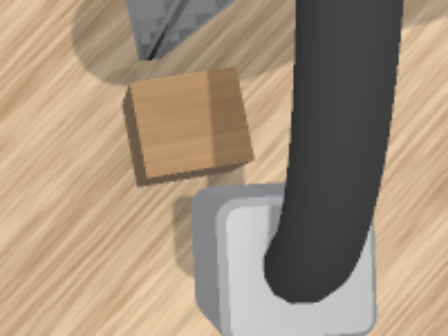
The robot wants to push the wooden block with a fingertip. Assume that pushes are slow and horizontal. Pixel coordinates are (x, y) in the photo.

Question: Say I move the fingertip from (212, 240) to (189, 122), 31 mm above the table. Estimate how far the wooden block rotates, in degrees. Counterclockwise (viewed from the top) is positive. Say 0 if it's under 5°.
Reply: 0
